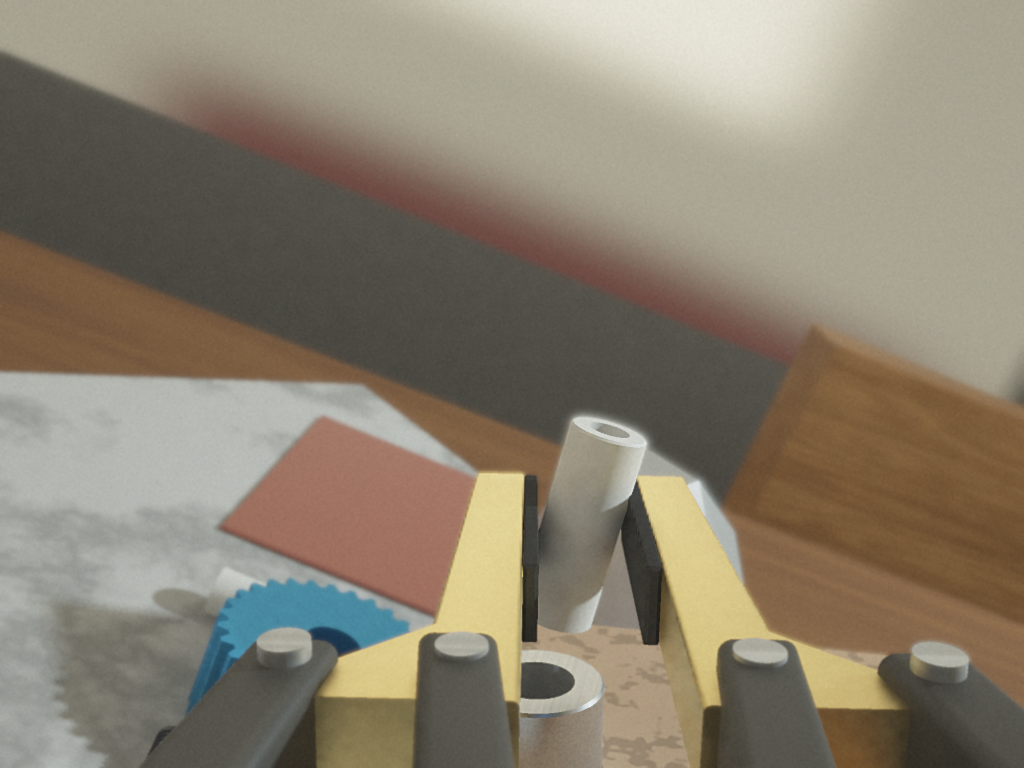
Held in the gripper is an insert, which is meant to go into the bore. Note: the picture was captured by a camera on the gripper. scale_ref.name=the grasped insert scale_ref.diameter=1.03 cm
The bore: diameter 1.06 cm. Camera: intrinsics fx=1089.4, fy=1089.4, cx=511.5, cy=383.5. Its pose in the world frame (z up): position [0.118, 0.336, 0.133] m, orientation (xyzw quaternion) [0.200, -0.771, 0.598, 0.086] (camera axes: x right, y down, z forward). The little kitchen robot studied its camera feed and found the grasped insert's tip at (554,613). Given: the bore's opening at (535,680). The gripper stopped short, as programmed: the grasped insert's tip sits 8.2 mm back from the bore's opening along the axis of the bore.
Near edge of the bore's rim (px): (534,699)
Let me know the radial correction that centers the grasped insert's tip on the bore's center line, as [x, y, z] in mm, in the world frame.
[1.7, 3.3, -0.7]
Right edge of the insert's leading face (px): (591,623)
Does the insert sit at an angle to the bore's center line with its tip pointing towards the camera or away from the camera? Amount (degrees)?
Away, 1 deg
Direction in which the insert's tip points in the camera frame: [-0.26, 0.94, 0.22]
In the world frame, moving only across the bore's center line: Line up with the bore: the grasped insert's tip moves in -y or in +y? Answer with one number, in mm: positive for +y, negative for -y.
3.3
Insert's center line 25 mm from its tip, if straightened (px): (558,433)
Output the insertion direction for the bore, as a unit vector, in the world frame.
[-0.37, 0.00, -0.93]
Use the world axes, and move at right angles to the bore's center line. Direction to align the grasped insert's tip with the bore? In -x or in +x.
+x
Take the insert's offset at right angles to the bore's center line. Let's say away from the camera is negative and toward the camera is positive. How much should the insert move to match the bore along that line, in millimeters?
+2.9 mm
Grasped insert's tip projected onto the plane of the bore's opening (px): (552,670)
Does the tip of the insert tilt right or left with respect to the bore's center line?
Left
